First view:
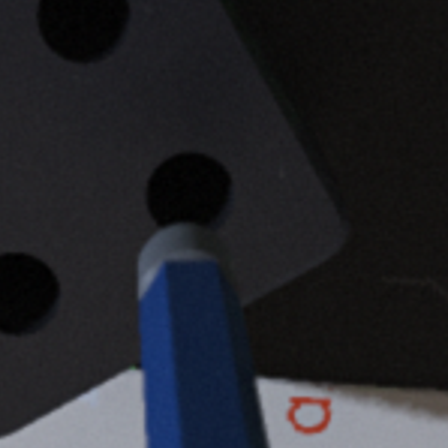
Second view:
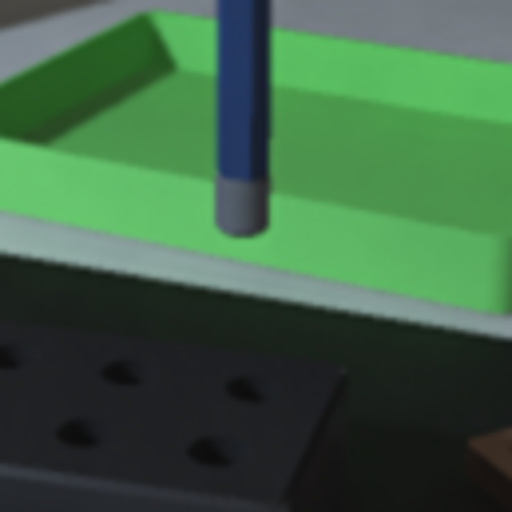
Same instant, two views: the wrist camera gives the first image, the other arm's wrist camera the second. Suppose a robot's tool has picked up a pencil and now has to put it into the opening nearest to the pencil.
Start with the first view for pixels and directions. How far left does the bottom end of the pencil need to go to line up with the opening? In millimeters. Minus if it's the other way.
-1.6
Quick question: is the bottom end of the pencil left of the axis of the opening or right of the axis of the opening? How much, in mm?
1.6 mm left
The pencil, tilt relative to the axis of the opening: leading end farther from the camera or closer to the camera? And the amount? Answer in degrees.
0°
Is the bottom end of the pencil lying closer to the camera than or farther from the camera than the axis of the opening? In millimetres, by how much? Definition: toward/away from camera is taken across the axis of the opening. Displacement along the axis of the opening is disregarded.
1.6 mm closer
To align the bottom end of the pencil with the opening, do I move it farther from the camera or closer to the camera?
Farther
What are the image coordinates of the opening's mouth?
(190, 195)
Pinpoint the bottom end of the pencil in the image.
(185, 267)
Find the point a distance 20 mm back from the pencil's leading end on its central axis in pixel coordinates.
(193, 332)
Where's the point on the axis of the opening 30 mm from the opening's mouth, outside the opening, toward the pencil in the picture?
(201, 272)
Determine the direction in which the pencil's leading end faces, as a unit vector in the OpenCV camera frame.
[-0.08, -0.40, 0.91]
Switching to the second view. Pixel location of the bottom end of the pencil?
(242, 229)
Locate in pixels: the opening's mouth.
(253, 388)
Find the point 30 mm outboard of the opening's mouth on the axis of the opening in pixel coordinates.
(255, 241)
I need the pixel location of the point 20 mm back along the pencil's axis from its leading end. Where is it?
(243, 124)
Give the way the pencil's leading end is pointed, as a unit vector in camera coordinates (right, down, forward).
[-0.01, 0.91, 0.42]
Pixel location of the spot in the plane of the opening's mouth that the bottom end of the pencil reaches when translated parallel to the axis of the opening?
(241, 389)
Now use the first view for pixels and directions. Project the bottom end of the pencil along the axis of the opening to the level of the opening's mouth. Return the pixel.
(175, 184)
